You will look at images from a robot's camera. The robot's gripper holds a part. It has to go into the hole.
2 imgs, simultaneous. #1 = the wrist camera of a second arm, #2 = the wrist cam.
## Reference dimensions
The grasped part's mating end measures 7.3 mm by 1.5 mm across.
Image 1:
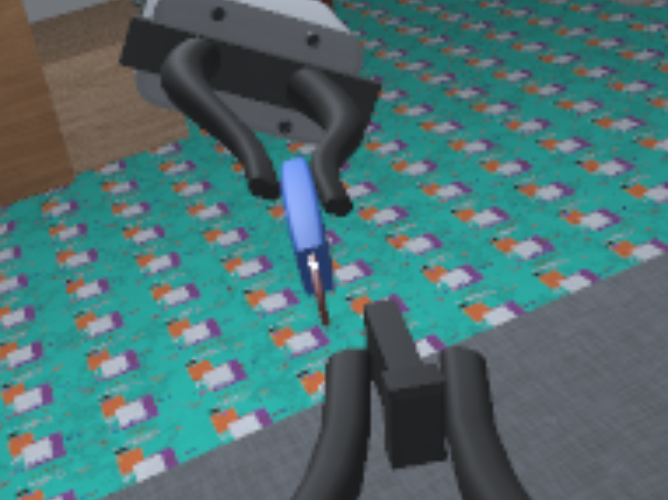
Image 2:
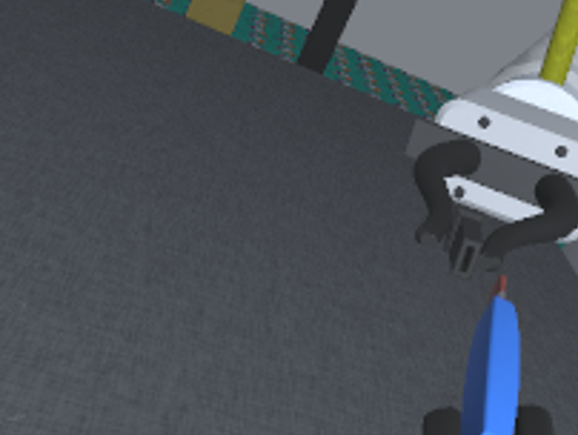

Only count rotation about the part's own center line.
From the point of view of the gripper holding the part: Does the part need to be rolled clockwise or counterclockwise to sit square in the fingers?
counterclockwise
